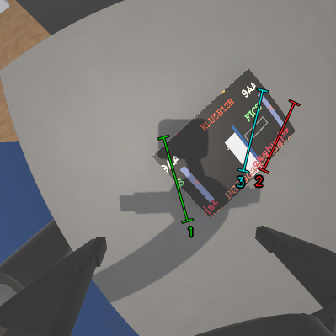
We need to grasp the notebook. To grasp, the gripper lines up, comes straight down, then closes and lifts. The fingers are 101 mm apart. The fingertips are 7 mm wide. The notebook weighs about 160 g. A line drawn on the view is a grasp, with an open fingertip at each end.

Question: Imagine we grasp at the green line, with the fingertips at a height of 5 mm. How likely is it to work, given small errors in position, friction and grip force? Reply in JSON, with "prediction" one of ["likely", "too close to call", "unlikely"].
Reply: {"prediction": "unlikely"}
